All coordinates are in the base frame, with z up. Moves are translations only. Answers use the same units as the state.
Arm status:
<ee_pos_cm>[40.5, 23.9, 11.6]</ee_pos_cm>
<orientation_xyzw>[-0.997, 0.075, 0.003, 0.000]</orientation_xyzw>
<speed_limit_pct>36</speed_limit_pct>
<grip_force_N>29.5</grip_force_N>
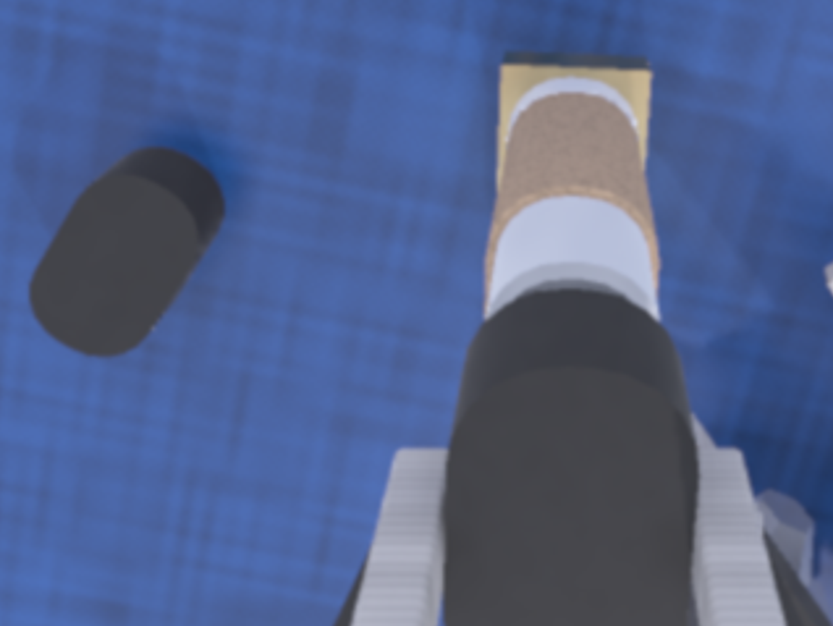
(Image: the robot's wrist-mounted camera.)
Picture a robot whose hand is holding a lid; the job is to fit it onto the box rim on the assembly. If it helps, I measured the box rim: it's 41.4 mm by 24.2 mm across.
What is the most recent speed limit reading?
36%
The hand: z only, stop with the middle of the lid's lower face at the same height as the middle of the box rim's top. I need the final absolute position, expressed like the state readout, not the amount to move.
[40.5, 23.9, 10.5]
